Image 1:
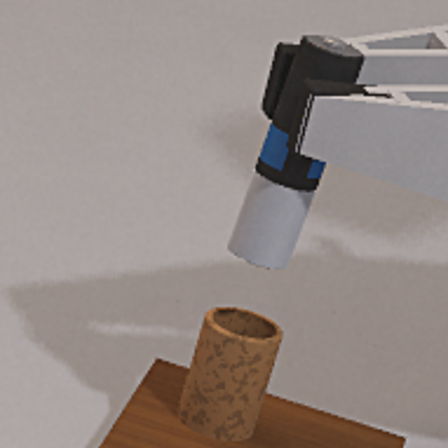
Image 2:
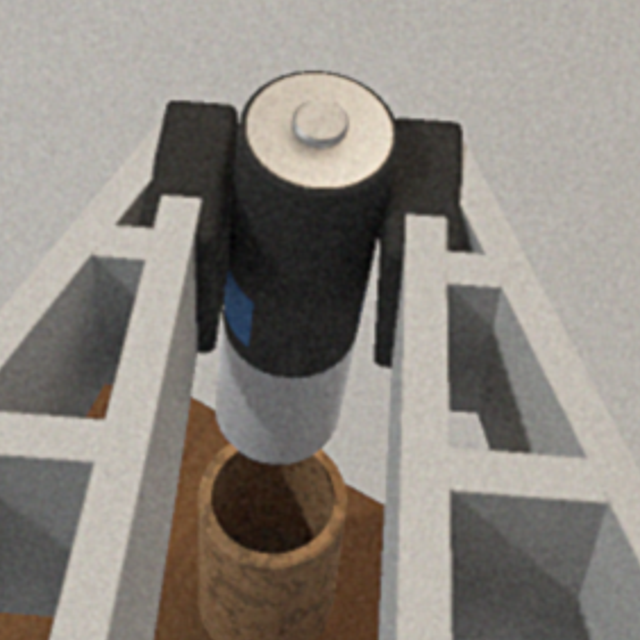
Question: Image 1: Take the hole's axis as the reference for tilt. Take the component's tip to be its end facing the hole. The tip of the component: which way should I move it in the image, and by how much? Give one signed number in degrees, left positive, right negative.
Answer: -3°
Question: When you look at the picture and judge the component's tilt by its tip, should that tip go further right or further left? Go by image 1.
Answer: The tip should go further right.
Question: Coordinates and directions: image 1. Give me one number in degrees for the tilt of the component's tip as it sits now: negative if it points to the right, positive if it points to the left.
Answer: +3°
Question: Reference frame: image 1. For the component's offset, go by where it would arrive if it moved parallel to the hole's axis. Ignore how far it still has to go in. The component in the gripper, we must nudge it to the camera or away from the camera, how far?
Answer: Away from the camera, 0.8 mm.
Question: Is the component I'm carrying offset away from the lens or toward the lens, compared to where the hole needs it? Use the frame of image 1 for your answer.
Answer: It's offset toward the lens.
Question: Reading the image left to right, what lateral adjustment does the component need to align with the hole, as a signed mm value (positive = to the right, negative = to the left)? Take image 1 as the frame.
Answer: +1.5 mm
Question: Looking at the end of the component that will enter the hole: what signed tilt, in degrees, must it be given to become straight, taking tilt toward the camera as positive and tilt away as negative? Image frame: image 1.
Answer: -4°
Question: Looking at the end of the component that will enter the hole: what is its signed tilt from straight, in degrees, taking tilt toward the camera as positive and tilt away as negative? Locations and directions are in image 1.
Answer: 4°
